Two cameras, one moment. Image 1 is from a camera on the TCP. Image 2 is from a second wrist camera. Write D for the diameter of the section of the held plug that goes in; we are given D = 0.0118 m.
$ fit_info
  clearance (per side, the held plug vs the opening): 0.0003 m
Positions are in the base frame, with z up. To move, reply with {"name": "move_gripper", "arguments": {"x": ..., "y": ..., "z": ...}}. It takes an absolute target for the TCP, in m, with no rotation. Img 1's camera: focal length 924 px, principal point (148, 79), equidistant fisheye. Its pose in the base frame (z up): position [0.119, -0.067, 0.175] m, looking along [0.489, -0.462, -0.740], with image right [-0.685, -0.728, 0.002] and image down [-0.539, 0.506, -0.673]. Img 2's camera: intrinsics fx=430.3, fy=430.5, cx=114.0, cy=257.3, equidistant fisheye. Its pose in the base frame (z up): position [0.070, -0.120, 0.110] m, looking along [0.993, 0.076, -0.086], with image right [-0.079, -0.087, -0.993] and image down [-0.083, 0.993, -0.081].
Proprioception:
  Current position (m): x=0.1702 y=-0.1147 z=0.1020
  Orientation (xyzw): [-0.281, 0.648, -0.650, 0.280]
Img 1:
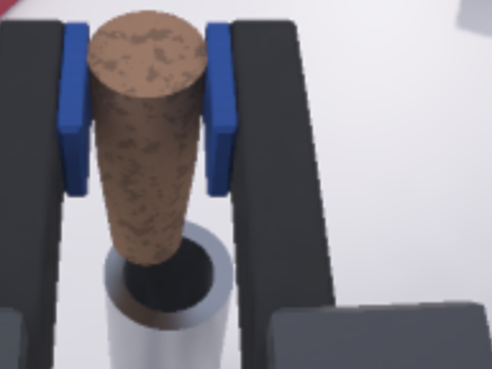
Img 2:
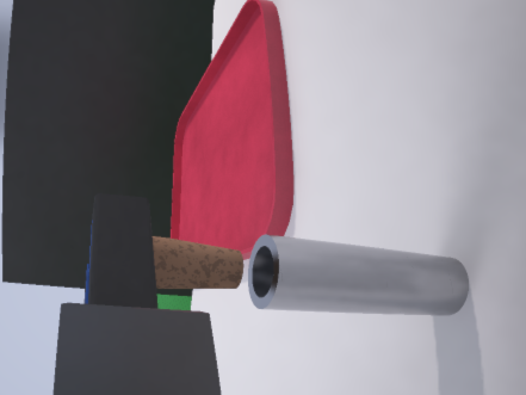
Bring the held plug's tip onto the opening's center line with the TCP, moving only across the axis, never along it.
{"name": "move_gripper", "arguments": {"x": 0.1661, "y": -0.1150, "z": 0.1020}}

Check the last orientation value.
[-0.281, 0.648, -0.650, 0.280]
